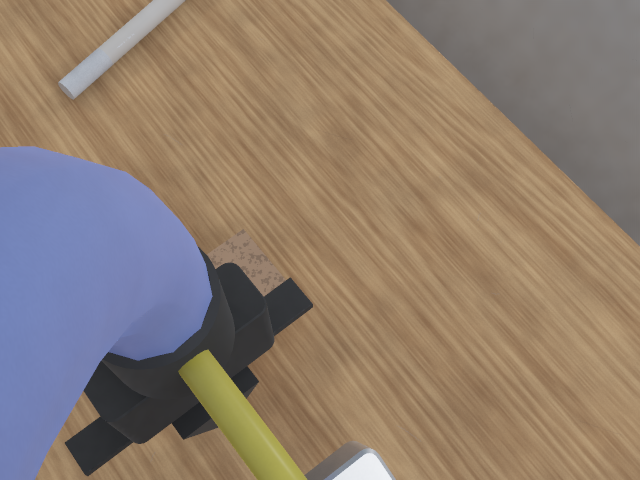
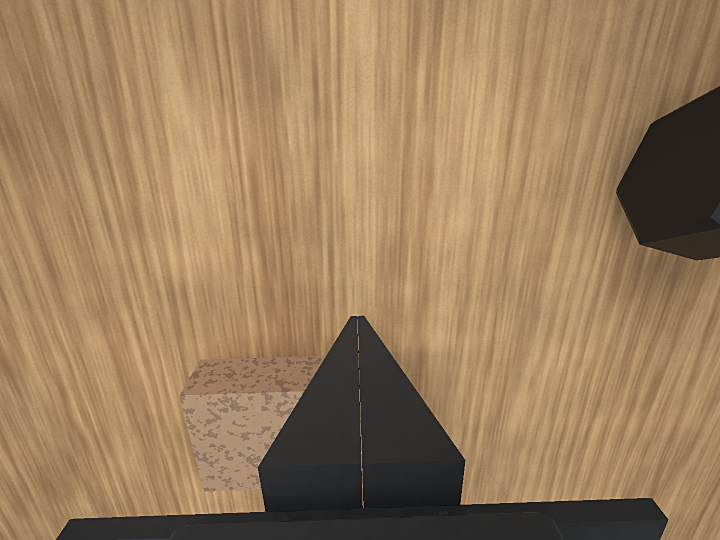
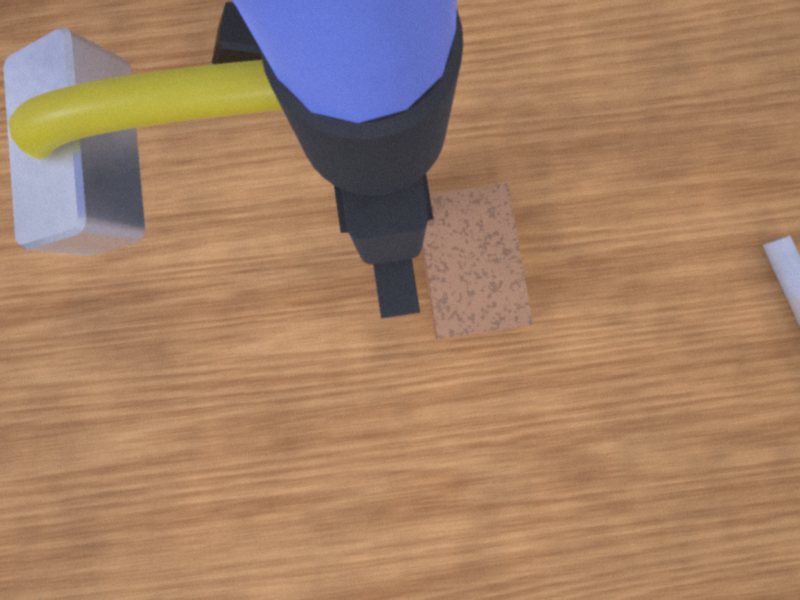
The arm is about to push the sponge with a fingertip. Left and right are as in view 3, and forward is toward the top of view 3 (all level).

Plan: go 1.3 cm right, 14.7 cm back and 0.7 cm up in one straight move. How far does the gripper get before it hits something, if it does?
All the way
